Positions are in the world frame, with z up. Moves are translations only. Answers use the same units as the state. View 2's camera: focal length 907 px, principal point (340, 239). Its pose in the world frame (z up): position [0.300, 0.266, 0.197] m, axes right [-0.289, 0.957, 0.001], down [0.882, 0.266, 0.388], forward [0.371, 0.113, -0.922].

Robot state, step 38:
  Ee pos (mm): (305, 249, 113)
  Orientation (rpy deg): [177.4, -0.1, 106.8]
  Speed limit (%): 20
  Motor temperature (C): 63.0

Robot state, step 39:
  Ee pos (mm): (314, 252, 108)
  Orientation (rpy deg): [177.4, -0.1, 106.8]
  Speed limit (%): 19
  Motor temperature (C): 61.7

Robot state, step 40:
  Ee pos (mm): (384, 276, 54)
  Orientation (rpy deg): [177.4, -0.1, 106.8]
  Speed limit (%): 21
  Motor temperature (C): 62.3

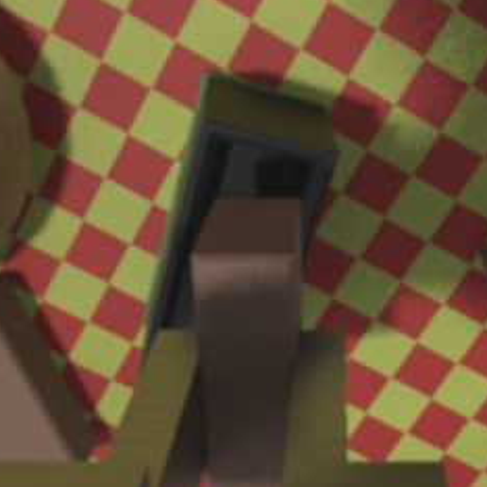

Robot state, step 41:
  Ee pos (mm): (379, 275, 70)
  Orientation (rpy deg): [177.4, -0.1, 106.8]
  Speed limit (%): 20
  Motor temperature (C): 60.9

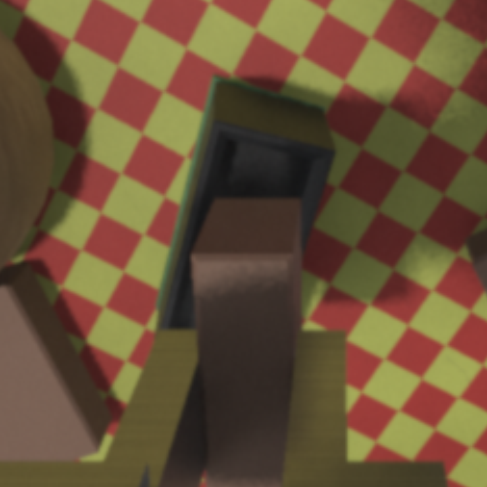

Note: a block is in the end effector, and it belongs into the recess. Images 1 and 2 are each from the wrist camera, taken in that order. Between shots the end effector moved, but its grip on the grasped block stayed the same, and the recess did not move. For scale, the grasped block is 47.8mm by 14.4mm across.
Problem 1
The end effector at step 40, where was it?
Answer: (384, 276, 54)

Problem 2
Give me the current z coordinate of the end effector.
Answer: 70 mm
